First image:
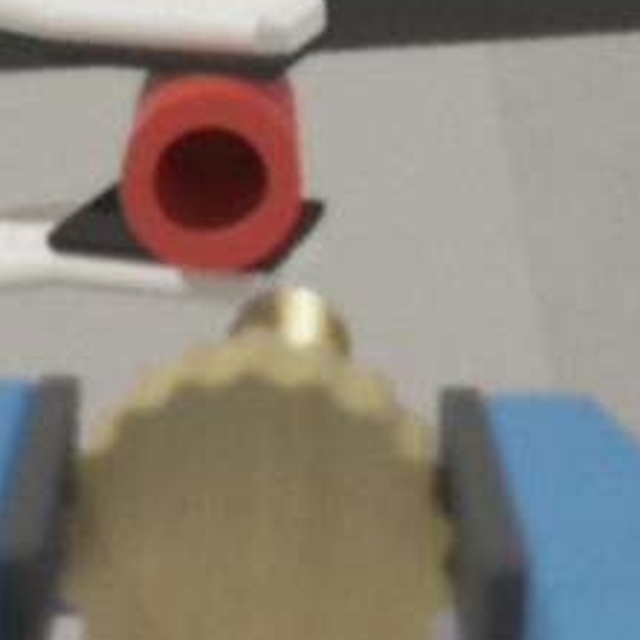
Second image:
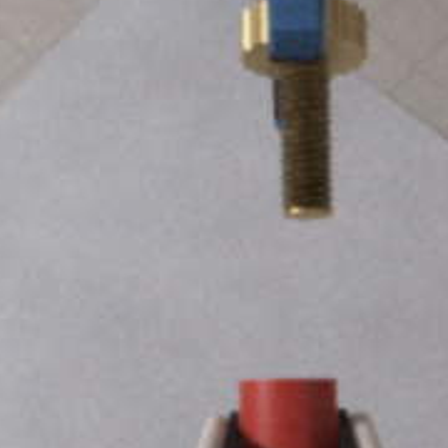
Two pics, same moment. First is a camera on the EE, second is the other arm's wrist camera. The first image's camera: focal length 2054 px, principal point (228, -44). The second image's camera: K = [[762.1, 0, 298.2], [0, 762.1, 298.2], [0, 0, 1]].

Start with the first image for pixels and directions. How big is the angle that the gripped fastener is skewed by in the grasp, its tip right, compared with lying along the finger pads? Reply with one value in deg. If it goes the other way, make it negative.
4
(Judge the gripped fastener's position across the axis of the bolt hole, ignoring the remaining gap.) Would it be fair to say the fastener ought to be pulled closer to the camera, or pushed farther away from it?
pulled
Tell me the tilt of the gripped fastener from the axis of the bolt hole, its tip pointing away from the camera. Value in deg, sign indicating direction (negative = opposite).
0
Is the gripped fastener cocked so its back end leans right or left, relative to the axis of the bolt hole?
left
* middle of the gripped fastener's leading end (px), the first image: (289, 346)
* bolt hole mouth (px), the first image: (210, 182)
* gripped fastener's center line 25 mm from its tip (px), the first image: (260, 519)
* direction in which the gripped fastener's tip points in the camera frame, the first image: [0.09, -0.16, 0.98]
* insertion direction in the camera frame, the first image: [0.01, -0.16, 0.99]
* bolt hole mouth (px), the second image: (287, 380)
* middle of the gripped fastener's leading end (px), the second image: (307, 215)
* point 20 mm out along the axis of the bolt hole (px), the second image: (284, 237)
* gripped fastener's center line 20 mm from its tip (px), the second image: (304, 84)
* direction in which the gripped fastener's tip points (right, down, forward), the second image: [0.02, 1.00, -0.06]
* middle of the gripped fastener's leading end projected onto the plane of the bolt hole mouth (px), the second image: (312, 380)
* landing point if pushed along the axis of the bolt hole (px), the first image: (283, 230)
